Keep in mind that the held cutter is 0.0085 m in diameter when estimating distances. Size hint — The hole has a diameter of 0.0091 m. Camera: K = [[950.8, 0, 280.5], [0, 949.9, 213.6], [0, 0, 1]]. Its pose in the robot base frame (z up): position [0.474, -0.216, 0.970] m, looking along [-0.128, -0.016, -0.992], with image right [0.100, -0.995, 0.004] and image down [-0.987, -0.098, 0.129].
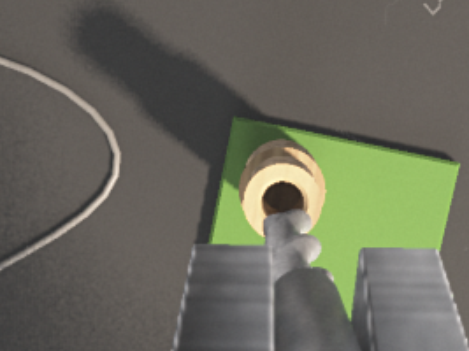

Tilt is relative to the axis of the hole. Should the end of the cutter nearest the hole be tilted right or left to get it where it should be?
right
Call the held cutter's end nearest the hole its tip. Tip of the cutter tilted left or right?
Left
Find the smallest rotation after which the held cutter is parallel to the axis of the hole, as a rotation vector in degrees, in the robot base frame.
[-2, 2, 0]
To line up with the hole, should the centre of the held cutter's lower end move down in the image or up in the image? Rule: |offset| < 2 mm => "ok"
ok
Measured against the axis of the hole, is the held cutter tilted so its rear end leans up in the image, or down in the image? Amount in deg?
Down, 2.0 degrees
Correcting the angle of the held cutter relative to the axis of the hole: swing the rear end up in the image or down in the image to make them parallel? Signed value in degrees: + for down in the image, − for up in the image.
-2.0
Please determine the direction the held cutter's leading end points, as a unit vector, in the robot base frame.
[0.03, 0.03, -1.00]
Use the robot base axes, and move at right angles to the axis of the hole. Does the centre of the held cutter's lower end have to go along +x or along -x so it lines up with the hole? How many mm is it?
-x, 0.5 mm
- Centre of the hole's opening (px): (282, 202)
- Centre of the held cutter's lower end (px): (286, 224)
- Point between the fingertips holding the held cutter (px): (309, 324)
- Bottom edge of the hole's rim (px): (282, 224)
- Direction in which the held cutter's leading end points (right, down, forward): [-0.03, -0.16, 0.99]
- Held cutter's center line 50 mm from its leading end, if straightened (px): (291, 282)
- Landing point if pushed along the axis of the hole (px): (285, 200)
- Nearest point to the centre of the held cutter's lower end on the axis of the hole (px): (283, 226)
